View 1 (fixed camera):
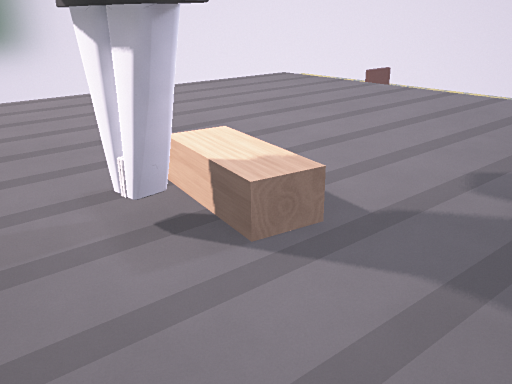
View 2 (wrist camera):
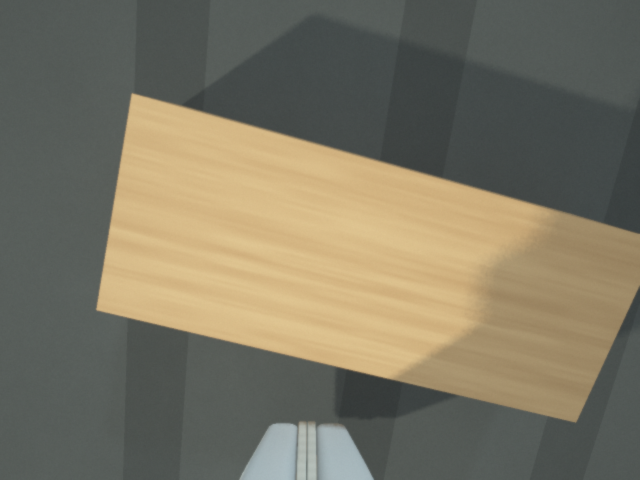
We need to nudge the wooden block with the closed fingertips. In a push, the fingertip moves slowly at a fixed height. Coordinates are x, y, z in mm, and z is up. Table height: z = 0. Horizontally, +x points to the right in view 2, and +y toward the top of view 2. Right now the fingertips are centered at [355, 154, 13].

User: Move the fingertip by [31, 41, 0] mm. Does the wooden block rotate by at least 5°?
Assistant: Yes
